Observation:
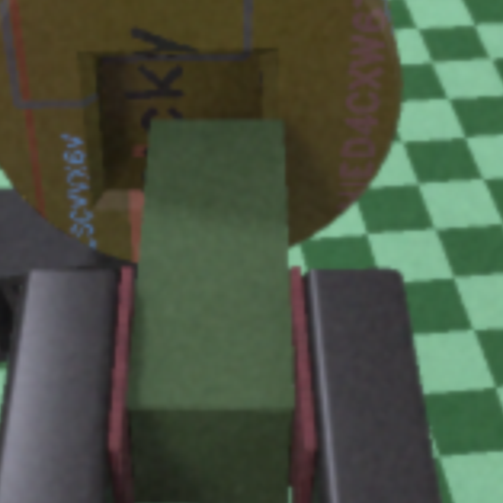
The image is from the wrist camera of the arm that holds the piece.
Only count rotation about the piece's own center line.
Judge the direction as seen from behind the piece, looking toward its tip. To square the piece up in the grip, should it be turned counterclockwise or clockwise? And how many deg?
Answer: 0.0°

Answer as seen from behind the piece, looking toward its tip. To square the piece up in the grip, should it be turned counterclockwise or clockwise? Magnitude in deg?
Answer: 0.0°
